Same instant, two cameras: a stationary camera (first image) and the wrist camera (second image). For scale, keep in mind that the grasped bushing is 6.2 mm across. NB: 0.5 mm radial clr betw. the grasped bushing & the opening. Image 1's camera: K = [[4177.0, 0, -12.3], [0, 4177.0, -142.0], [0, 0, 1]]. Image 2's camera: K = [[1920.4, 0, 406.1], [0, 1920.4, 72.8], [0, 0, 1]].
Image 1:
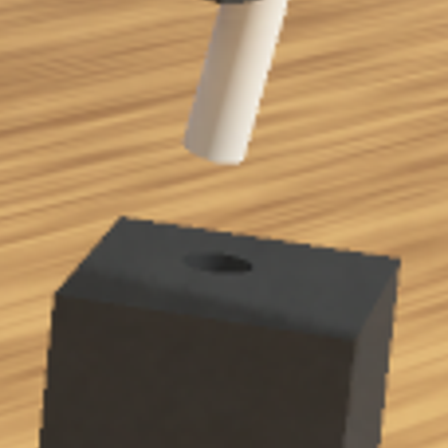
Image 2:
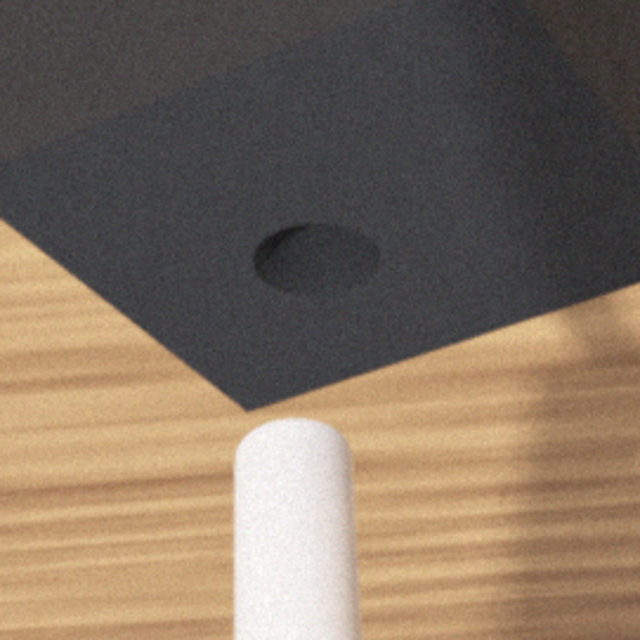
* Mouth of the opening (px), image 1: (216, 263)
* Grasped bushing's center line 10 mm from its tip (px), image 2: (298, 617)
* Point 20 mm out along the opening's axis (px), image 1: (238, 61)
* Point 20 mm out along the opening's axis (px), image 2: (325, 603)
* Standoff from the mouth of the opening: 10.4 mm
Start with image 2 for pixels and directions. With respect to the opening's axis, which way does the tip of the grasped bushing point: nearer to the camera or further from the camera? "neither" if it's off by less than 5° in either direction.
Further
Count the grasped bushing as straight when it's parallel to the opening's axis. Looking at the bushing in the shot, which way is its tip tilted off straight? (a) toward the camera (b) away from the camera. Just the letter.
b
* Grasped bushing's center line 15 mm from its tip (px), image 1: (252, 8)
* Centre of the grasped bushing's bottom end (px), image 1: (213, 149)
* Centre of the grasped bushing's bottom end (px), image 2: (293, 458)
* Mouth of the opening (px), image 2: (316, 260)
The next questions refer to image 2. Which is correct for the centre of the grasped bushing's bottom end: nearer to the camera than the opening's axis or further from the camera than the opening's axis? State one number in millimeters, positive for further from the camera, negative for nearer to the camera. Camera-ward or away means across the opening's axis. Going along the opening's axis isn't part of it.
3.1
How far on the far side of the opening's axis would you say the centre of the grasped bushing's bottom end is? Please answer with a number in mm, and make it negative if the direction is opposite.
3.1
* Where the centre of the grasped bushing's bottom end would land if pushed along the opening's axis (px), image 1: (202, 253)
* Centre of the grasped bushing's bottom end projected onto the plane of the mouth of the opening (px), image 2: (291, 292)
